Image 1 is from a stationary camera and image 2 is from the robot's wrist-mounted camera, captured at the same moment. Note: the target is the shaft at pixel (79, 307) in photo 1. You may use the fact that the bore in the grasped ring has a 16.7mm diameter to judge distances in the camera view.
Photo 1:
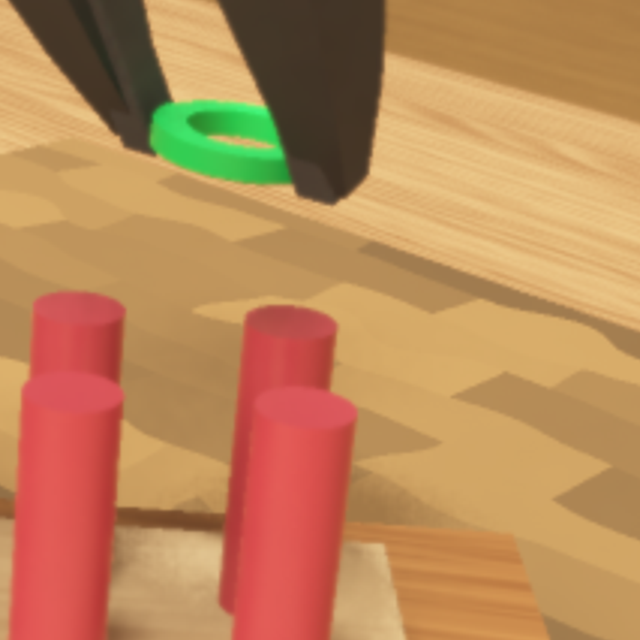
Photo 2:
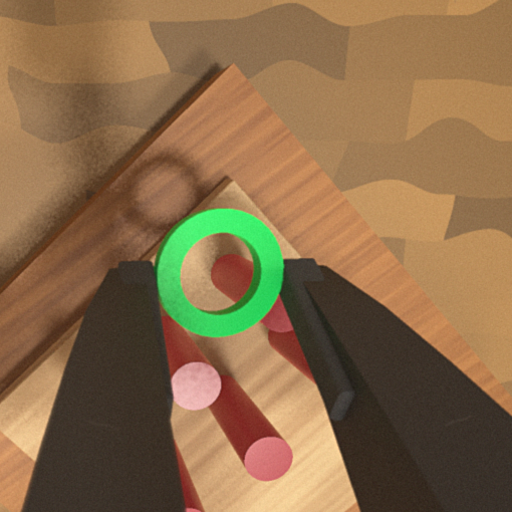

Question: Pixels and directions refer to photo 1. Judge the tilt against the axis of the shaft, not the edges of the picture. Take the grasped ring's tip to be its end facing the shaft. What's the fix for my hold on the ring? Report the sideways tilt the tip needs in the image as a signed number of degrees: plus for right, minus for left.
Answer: 4°
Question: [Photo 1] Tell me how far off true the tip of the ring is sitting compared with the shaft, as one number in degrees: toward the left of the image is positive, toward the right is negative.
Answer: 4°
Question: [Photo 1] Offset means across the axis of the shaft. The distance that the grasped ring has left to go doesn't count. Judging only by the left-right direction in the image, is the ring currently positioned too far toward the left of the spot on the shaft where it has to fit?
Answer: No
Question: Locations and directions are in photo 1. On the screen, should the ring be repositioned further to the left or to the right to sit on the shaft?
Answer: It should be repositioned further to the left.
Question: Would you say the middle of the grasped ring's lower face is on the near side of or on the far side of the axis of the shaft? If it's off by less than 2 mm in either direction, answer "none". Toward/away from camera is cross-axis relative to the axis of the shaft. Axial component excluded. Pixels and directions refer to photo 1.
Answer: Far side
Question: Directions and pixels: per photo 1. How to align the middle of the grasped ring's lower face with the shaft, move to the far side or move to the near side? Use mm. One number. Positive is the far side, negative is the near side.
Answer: -24
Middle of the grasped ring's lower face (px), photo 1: [239, 155]
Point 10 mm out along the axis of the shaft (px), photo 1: [83, 238]
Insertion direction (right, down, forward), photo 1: [-0.05, 0.92, 0.38]
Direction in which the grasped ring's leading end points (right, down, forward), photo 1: [-0.12, 0.91, 0.40]
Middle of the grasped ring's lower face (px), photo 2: [214, 271]
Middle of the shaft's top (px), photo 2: [195, 386]
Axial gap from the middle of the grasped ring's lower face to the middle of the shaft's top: 16 mm
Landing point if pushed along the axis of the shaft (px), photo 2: [196, 259]
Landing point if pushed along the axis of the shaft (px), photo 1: [229, 258]
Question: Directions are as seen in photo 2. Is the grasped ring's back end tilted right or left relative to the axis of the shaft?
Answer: Right
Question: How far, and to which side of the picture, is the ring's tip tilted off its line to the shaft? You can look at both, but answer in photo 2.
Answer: 3° to the left
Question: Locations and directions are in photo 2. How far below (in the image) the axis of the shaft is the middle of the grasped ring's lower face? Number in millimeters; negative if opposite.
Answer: -32
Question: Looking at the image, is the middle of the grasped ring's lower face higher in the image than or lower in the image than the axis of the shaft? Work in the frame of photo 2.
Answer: Higher
